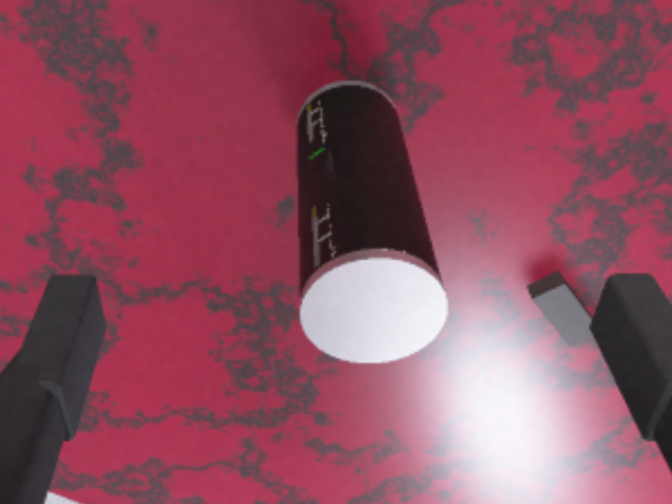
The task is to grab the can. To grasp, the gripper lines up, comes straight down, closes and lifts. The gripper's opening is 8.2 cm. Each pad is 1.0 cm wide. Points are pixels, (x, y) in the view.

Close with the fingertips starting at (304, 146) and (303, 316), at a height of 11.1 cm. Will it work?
No.
